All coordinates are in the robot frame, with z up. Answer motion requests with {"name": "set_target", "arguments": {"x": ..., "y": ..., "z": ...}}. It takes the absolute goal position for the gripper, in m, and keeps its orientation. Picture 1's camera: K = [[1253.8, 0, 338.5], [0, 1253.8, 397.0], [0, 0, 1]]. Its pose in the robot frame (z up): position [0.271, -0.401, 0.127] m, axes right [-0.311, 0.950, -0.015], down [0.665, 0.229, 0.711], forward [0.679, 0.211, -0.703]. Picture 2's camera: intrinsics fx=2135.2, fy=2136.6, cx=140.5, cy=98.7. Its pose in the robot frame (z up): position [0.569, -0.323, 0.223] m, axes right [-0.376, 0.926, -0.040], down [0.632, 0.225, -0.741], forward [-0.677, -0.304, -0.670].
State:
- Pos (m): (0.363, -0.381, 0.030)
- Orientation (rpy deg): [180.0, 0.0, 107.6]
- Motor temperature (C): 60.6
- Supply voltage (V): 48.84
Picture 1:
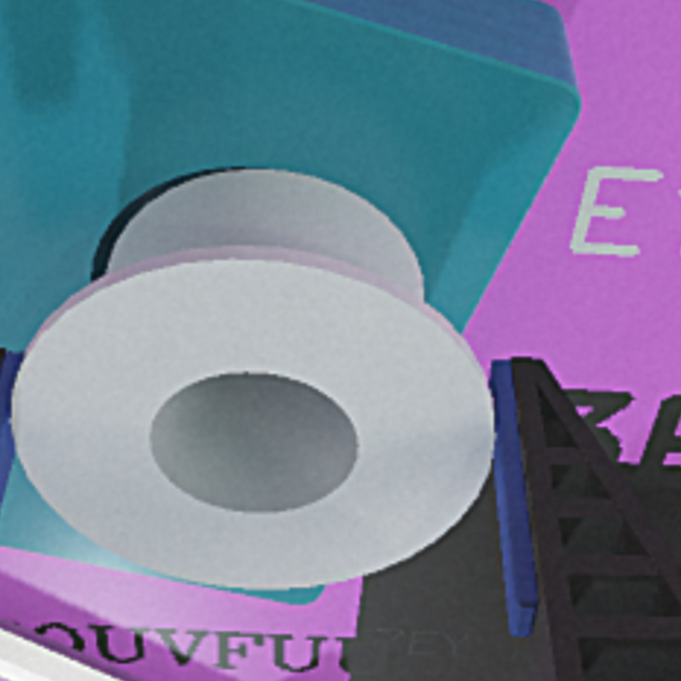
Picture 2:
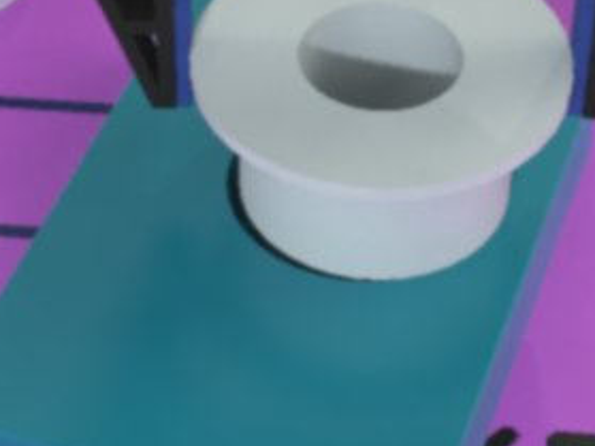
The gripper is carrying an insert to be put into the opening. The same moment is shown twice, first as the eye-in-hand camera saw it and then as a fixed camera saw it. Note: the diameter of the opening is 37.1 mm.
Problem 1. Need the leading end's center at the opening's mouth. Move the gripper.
{"name": "set_target", "arguments": {"x": 0.364, "y": -0.383, "z": 0.030}}

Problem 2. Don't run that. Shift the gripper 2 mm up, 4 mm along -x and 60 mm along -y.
{"name": "set_target", "arguments": {"x": 0.359, "y": -0.441, "z": 0.032}}
